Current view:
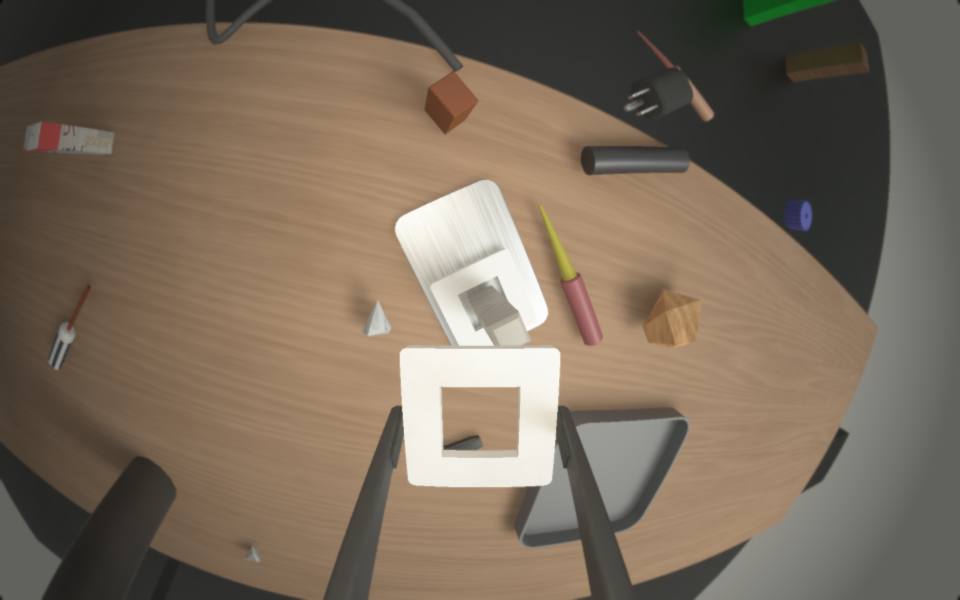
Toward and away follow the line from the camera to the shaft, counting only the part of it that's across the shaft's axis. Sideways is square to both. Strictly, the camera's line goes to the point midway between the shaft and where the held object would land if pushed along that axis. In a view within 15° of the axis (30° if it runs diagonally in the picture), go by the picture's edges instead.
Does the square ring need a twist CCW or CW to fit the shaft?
It needs a 25° twist CCW.
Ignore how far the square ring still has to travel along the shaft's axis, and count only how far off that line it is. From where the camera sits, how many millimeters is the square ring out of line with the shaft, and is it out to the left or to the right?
27 mm, to the left
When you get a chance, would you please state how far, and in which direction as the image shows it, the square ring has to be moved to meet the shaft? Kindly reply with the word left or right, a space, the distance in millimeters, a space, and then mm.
right 27 mm
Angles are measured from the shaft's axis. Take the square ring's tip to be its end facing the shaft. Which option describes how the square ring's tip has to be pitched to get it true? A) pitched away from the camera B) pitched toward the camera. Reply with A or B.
B
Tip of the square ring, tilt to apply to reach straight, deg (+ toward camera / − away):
15°
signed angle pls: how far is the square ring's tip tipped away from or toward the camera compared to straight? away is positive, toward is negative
+15°
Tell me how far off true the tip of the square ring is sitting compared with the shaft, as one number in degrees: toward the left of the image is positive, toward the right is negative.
-5°
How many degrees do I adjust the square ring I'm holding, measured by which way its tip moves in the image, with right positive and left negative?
-5°
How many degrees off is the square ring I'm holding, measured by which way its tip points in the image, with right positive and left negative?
5°
